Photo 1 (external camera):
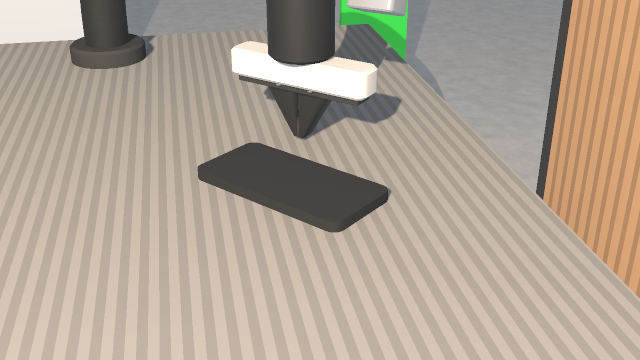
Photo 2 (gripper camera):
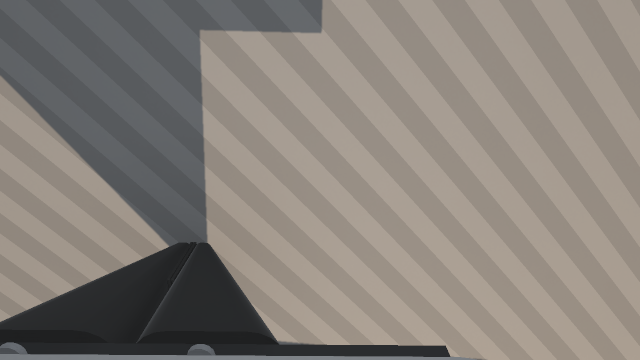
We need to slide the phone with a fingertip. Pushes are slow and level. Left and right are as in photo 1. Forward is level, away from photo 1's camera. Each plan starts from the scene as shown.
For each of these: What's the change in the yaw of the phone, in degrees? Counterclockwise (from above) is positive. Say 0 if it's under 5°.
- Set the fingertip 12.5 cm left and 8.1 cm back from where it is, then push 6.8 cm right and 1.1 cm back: -11
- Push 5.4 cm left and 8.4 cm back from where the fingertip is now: 34
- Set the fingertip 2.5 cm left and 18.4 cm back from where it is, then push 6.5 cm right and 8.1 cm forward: 41
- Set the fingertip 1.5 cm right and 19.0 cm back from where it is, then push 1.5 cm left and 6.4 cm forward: 14
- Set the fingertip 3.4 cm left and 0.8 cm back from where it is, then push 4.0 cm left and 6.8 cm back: 34
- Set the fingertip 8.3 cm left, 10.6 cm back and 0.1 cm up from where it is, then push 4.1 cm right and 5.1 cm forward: -32
